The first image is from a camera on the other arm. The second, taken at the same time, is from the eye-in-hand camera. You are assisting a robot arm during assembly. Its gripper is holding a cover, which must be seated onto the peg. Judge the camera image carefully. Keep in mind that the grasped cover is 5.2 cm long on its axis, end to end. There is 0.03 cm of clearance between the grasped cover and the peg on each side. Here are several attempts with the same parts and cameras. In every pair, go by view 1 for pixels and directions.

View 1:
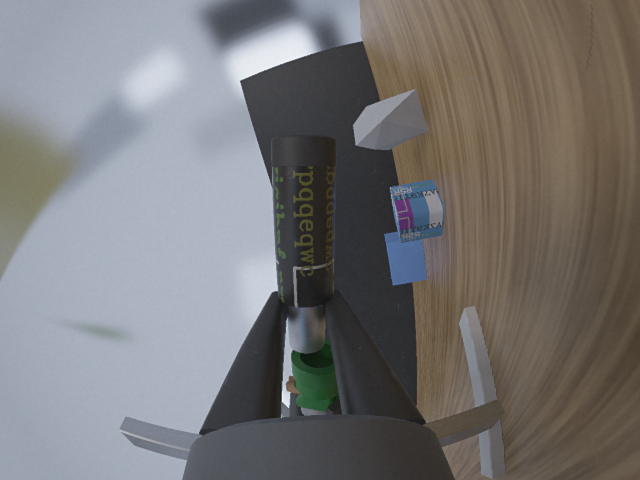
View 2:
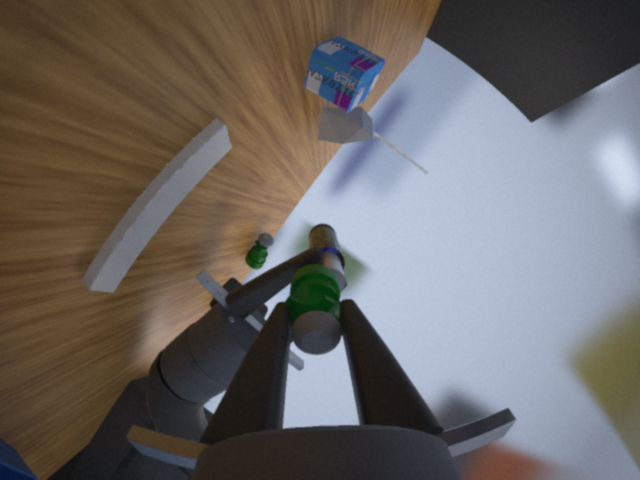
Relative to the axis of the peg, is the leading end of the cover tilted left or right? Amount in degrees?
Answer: 0.0°
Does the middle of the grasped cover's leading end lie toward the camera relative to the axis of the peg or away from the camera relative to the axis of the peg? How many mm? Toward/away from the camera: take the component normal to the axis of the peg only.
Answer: Toward, 7.4 mm
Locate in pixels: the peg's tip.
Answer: [307, 341]

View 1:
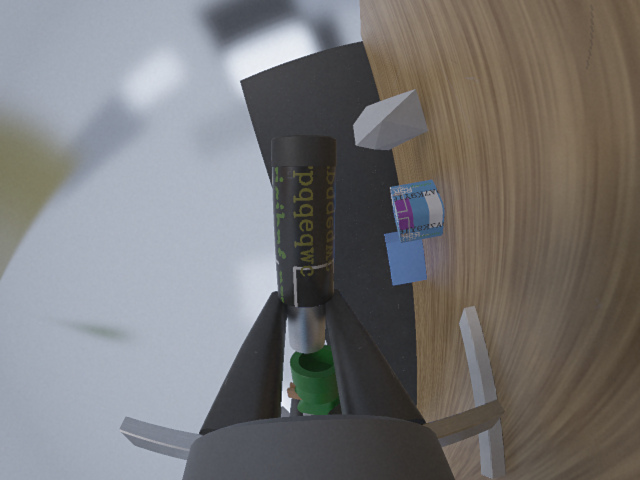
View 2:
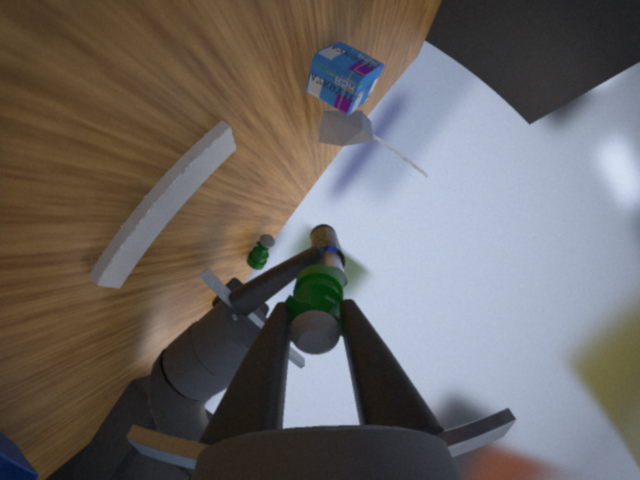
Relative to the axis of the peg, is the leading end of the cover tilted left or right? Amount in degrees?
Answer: Left, 2.6°
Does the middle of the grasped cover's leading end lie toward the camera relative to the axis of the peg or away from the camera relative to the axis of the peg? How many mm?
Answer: Toward, 6.0 mm
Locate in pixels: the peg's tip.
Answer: [307, 341]

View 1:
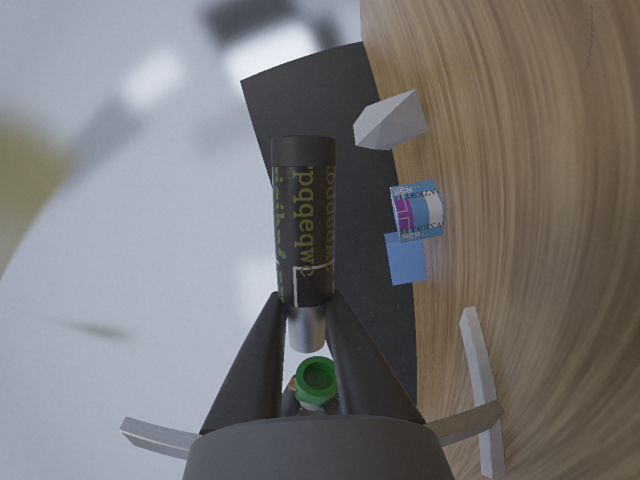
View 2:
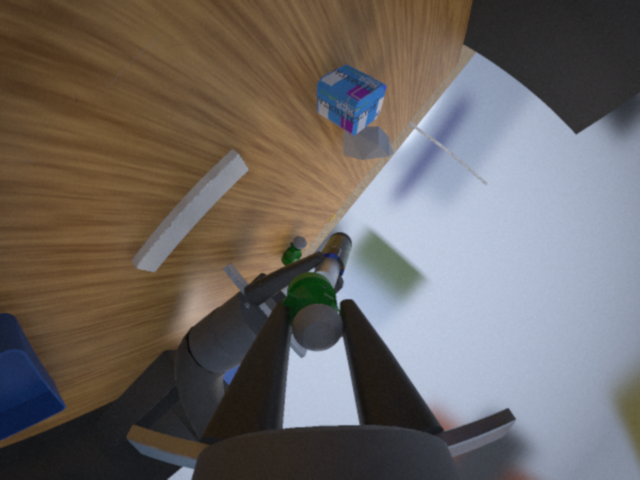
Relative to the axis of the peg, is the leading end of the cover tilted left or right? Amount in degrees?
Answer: Right, 4.6°
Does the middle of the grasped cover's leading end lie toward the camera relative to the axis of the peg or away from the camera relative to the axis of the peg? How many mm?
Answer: Away, 4.3 mm
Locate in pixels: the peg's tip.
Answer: [307, 341]

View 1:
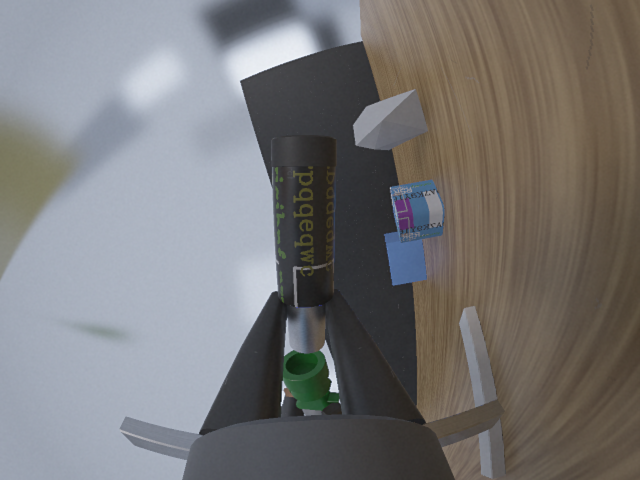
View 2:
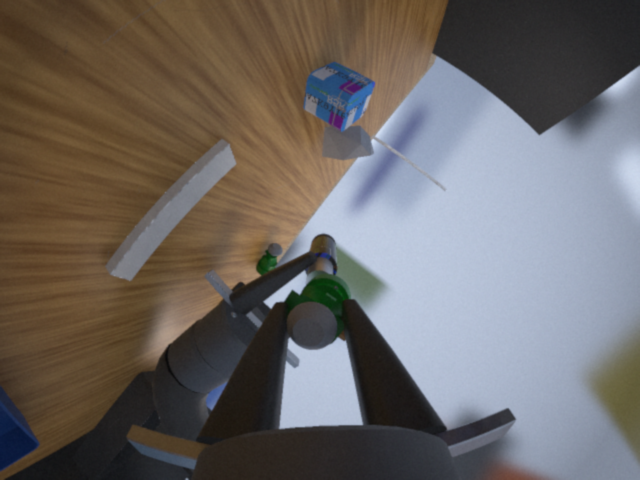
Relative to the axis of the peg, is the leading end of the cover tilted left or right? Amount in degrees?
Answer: Left, 12.1°
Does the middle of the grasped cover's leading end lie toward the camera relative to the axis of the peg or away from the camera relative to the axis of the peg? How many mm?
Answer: Away, 4.5 mm
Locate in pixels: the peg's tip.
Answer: [307, 341]
